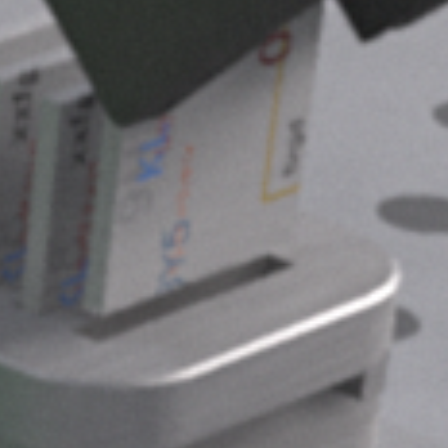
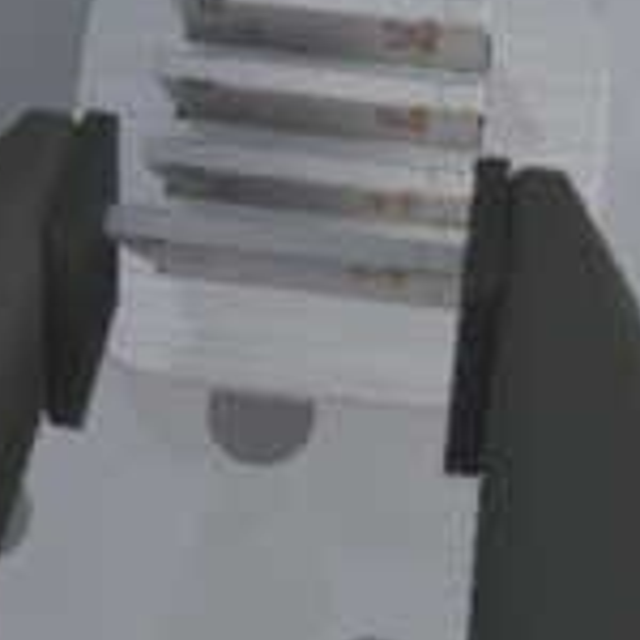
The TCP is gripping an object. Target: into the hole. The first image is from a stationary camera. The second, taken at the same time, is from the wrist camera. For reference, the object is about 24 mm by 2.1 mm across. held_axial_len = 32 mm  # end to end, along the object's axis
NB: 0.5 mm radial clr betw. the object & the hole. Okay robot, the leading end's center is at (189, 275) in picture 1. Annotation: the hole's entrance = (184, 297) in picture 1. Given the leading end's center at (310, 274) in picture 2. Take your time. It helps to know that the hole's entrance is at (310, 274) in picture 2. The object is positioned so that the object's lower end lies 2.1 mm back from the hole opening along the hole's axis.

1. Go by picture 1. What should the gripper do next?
It's lined up and straight, so push it straight in.
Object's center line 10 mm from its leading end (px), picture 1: (202, 167)
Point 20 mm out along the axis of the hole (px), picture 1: (210, 79)
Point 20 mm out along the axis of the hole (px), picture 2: (296, 253)
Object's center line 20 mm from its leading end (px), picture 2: (294, 254)
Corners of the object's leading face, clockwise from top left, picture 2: (162, 243), (462, 277), (459, 303), (159, 268)
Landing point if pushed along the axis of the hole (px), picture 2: (311, 276)
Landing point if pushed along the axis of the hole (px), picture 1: (186, 297)
